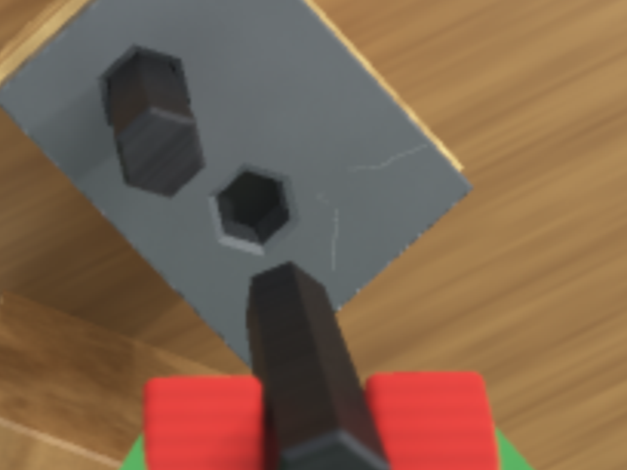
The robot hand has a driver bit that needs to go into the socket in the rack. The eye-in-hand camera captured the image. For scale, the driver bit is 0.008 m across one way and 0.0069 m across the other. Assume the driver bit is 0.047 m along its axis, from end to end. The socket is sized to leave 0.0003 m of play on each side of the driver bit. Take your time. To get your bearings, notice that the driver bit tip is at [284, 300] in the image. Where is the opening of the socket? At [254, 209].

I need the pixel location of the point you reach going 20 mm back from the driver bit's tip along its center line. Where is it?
[300, 363]
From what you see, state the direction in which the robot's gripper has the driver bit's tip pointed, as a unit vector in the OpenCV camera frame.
[0.02, -0.08, 1.00]
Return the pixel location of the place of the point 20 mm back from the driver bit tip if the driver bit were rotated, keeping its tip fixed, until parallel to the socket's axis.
[317, 371]
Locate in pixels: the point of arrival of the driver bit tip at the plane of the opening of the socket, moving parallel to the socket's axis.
[255, 240]
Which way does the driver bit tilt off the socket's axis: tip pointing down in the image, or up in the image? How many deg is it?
2° down
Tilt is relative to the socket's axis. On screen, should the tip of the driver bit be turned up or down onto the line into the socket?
up
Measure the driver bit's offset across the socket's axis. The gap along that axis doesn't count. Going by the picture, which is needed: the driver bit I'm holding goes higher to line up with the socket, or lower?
higher
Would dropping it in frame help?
No
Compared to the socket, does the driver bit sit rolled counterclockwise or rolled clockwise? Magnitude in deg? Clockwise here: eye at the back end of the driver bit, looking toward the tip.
20° clockwise
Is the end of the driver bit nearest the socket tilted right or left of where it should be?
right
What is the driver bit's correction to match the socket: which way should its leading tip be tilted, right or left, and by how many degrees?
Left, 4 degrees
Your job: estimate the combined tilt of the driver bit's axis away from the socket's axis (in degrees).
4
